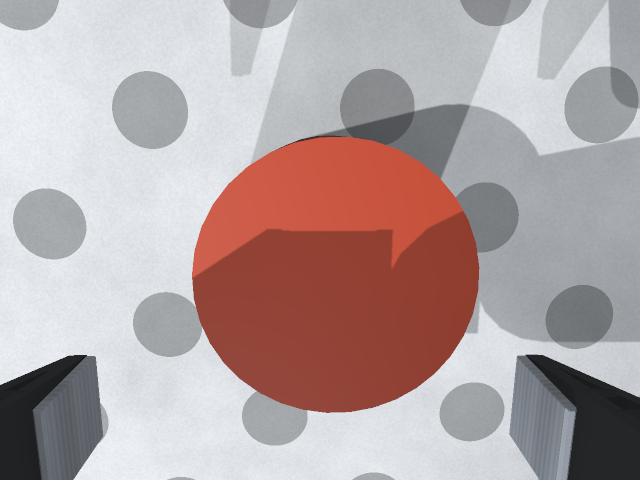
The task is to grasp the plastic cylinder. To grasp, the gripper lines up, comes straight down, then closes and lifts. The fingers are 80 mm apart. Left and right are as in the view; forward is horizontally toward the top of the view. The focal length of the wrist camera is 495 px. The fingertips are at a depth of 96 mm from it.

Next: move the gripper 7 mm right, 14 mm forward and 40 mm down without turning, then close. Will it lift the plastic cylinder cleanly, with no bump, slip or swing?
Yes
